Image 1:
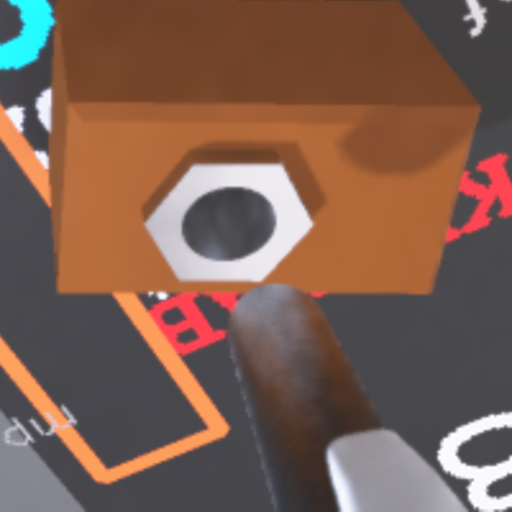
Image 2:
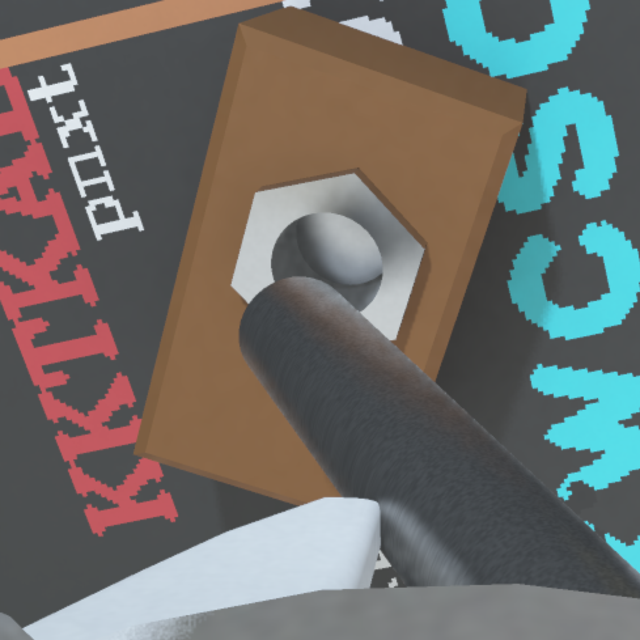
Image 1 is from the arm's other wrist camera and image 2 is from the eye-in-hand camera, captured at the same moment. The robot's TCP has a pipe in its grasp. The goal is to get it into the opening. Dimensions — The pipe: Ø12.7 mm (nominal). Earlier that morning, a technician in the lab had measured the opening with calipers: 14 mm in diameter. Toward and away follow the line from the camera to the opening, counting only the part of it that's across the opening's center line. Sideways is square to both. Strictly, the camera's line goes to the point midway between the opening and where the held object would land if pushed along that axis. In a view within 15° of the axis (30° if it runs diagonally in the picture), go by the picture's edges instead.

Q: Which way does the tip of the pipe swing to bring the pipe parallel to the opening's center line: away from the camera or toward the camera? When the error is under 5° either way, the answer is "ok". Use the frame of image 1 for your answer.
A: toward
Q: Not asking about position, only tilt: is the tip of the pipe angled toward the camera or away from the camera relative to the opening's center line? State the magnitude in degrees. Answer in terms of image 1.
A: 26° away
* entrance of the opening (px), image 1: [229, 224]
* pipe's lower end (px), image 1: [277, 334]
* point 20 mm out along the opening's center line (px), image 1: [263, 335]
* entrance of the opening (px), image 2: [326, 267]
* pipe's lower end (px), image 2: [296, 332]
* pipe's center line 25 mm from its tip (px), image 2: [368, 414]
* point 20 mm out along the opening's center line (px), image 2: [295, 316]
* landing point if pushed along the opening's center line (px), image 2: [327, 281]
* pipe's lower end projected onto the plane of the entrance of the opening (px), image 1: [240, 221]
